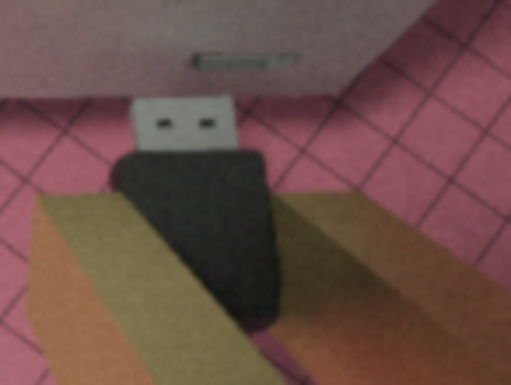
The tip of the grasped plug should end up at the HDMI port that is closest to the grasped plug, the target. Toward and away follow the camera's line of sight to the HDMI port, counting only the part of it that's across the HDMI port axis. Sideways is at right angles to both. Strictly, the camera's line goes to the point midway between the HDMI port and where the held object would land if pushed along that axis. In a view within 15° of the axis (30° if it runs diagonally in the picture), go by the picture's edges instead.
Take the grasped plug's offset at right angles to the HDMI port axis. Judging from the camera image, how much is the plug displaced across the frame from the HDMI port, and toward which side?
9.0 mm toward the left
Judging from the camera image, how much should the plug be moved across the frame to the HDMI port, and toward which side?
9.0 mm toward the right
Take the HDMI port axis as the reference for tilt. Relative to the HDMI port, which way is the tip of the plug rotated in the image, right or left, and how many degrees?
Left, 2 degrees
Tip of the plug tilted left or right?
Left
